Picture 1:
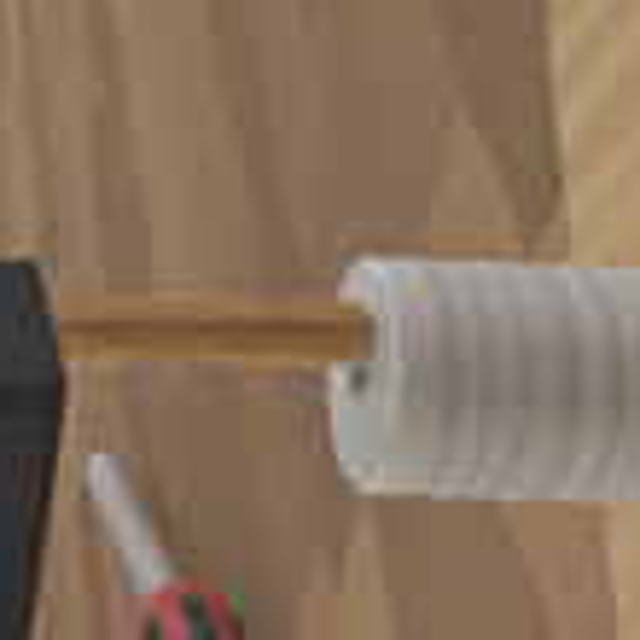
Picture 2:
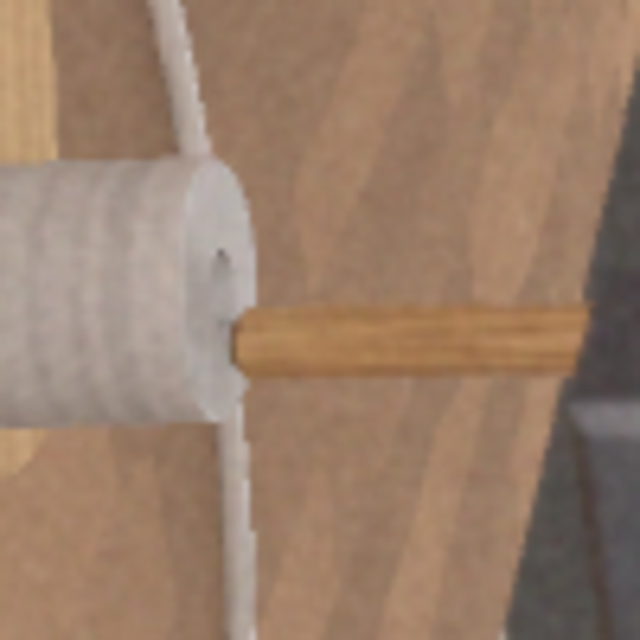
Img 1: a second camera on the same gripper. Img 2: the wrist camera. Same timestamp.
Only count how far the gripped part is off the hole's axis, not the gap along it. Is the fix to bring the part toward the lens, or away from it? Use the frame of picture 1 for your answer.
Away from the lens, 2.8 mm.

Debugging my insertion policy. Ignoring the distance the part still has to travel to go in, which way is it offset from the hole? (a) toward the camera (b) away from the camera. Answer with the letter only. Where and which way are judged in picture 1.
a

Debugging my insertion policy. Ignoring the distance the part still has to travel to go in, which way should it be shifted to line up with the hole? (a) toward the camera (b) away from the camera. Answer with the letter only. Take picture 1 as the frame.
b

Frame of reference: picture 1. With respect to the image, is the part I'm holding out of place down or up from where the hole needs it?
up

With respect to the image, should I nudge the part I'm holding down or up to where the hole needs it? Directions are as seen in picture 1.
down
